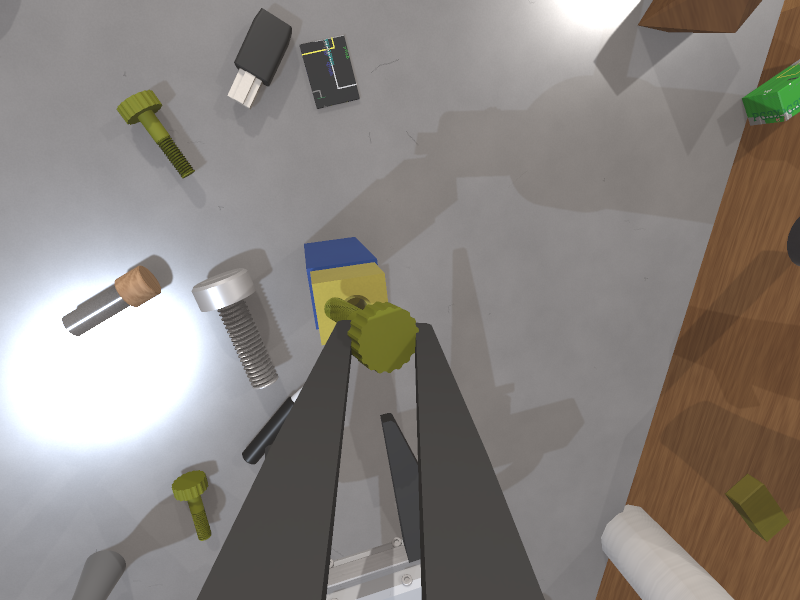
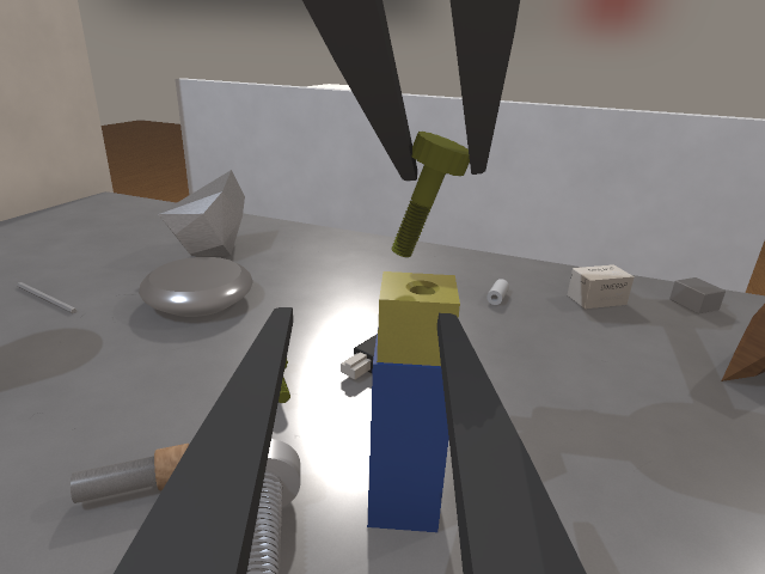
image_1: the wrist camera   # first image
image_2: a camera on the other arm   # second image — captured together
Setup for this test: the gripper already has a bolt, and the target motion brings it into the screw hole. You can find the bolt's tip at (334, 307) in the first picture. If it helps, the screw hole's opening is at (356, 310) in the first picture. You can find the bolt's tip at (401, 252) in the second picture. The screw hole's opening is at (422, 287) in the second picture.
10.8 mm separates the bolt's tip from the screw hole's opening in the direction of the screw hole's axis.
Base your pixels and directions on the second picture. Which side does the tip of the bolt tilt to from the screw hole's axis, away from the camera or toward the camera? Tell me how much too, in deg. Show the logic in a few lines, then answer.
If it were straight, the bolt would be seen about 69° from end-on
It's seen about 68° from end-on
Its tail end leans 69 - 68 = 1° toward the camera, so its tip points away from the camera
=> Away, 1 degree

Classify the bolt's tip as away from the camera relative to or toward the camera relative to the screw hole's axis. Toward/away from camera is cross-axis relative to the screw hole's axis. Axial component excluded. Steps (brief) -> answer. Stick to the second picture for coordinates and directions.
The second picture: tip at (401, 252), screw hole at (422, 287)
The first picture: tip at (334, 307), screw hole at (356, 310)
Let g be the gap along the axis, d the offset away from the second picture's camera, and s the offset to the right in the second picture
s ≈ -8.5 mm
In the second picture it looks 11.9 mm out along the axis: 0.91 g + 0.42 d + 0.01 s = 11.9
In the first picture it looks -4.0 mm out along the axis: 0.28 g - 0.92 d + 0.28 s = -4.0
Solving: g = 10.8 mm, d = 5.1 mm
=> Away

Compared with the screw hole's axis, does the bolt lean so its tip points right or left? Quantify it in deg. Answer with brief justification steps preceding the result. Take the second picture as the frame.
Tip at (401, 252)
30 mm back along its center line: (433, 173)
If it were straight, that would be at (405, 167)
The difference has a component of 27.4 px right
At about 3.03 px/mm, that's 27.4 / 3.03 = 9.0 mm
Its tail end leans asin(9.0 / 30) = 17° that way, so its tip points left
=> Left, 17 degrees

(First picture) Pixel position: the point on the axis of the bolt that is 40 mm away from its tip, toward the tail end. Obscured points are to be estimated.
(388, 339)

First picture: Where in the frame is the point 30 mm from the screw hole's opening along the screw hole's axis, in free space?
(367, 335)

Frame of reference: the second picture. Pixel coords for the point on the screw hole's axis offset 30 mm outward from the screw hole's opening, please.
(429, 205)

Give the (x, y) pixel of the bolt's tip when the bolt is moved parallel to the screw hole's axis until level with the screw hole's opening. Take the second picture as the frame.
(399, 280)

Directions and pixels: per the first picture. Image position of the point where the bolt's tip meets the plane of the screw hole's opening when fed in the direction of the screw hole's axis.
(332, 300)
